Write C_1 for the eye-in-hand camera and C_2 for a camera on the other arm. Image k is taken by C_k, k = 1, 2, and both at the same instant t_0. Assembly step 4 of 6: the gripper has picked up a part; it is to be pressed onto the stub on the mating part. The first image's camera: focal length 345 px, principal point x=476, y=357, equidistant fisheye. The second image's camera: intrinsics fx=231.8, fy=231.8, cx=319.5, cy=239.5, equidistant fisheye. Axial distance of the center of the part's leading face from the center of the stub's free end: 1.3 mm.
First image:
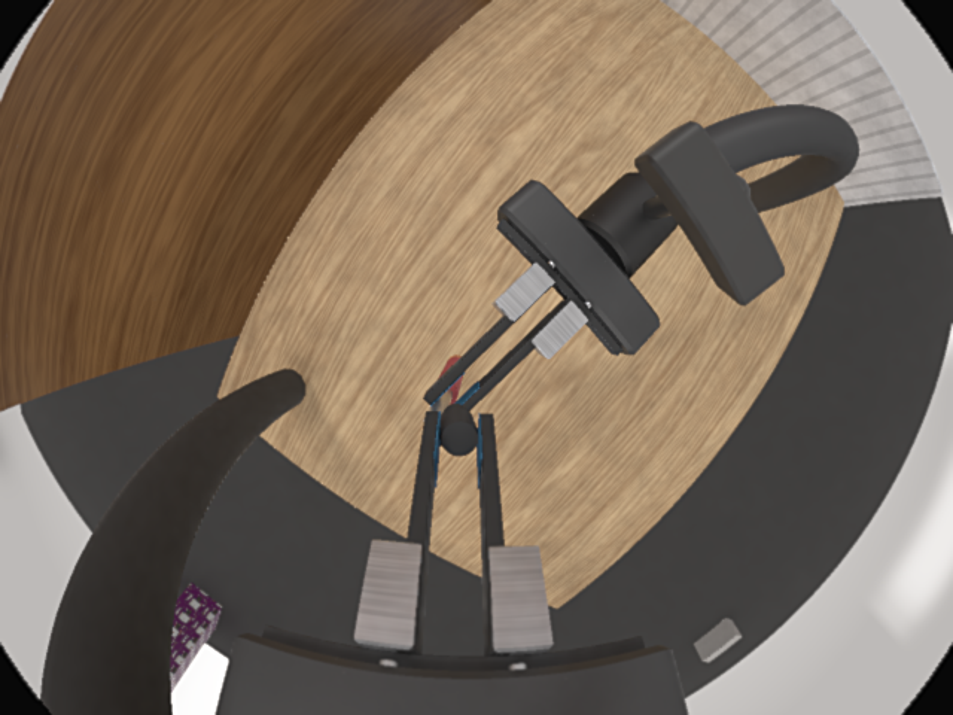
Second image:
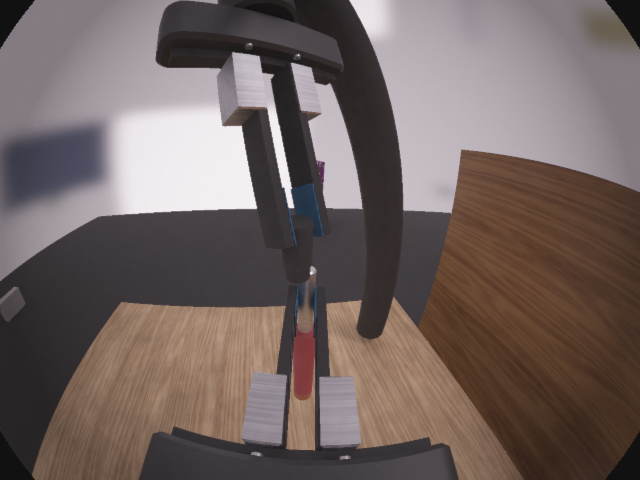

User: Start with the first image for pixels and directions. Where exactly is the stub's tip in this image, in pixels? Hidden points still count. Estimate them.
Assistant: x=433, y=422
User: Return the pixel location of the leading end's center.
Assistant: x=455, y=417
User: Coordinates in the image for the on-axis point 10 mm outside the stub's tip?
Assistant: x=431, y=428
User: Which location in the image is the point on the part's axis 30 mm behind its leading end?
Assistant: x=458, y=433
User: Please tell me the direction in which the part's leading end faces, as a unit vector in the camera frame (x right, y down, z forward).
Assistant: [-0.11, -0.11, 0.99]
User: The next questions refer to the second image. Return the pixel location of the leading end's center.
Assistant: x=297, y=275
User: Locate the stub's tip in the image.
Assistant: x=307, y=268
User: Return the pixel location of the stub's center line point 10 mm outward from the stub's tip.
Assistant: x=308, y=255
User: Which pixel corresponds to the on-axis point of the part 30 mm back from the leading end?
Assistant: x=296, y=234
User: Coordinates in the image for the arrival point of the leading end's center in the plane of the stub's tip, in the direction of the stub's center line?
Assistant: x=297, y=277
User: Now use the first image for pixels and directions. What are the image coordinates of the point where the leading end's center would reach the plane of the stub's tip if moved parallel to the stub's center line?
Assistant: x=456, y=416
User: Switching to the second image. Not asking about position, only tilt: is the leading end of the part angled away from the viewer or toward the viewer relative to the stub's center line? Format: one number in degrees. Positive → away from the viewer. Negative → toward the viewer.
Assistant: +9
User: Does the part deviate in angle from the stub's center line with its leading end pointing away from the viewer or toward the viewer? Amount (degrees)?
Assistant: away, 9 degrees
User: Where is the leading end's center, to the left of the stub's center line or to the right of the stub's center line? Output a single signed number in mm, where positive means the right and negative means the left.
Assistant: -7
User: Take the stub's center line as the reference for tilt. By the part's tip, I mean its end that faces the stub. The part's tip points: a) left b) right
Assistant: b
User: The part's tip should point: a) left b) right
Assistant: a
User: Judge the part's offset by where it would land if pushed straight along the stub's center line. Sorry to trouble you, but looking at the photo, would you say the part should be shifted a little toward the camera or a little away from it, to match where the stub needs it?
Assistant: away
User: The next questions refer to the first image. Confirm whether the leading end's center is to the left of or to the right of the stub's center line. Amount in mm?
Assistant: right, 11 mm
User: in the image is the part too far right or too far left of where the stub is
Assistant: too far right
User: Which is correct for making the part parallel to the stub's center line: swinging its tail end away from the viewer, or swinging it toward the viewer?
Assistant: away
